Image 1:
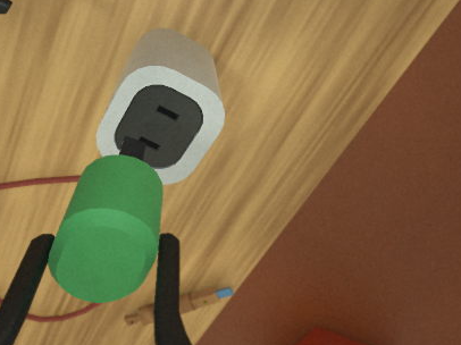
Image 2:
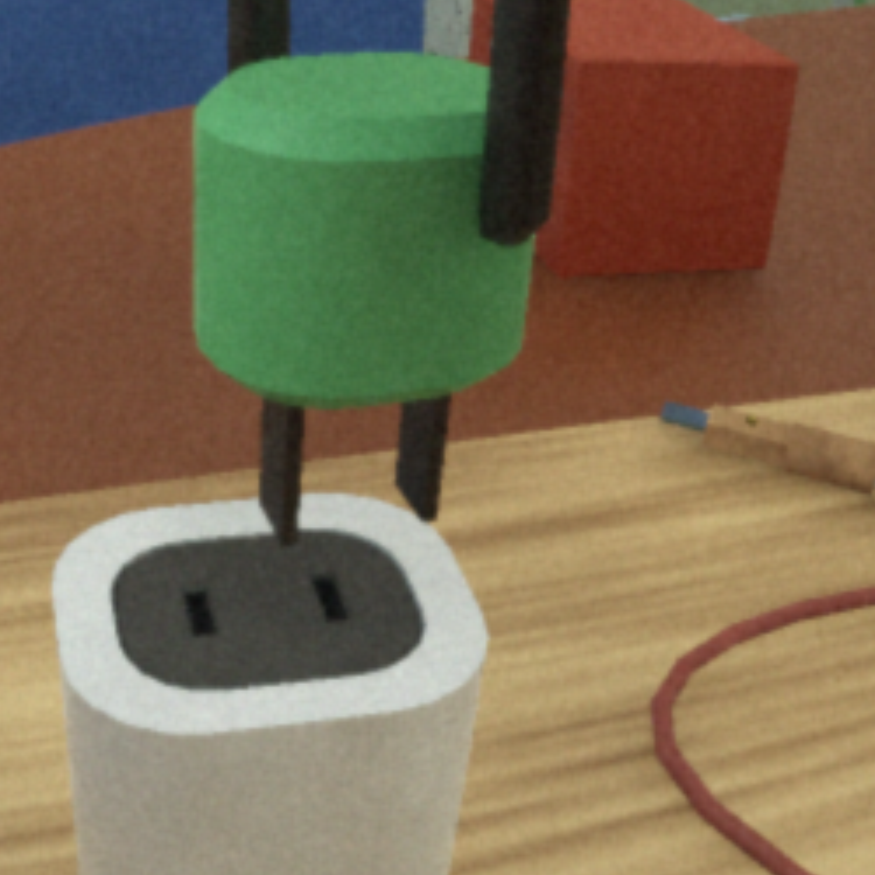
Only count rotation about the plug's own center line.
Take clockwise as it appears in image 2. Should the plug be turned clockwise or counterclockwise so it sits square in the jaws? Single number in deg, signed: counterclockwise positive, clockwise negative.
23.2
